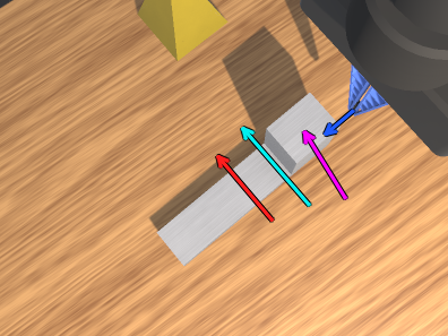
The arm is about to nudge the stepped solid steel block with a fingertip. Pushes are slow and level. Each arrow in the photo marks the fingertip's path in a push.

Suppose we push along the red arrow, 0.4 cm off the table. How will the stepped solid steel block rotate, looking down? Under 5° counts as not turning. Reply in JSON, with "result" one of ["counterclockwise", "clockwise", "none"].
{"result": "clockwise"}
